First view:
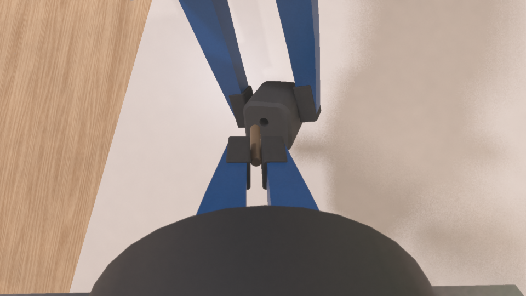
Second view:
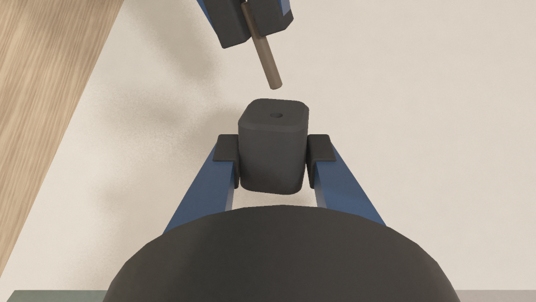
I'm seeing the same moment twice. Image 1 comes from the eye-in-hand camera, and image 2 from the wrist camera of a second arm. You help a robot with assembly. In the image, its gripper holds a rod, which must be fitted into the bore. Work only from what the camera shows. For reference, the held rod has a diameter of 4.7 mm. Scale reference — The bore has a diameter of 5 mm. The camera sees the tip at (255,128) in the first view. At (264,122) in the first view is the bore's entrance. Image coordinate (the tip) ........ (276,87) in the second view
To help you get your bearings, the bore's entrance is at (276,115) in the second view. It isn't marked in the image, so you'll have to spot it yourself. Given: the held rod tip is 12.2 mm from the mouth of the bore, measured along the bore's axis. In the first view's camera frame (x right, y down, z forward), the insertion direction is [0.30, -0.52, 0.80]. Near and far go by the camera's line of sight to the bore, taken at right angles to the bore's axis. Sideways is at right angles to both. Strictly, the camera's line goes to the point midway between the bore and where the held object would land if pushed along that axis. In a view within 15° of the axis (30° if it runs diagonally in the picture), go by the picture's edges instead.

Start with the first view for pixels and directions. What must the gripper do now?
Tilt the rod's tail end 15° to the left and 13° further from the camera, pivoting on its tip. Shift the rod 2.0 mm to the right and 2.2 mm further from the camera. Then push it straight in.
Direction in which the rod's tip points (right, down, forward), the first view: [-0.03, -0.49, 0.87]
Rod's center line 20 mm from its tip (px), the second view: (257,33)
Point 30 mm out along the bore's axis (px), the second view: (277,35)
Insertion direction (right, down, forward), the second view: [-0.01, 0.88, 0.47]
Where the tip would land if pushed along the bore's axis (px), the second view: (276,118)
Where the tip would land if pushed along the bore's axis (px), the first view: (262,117)
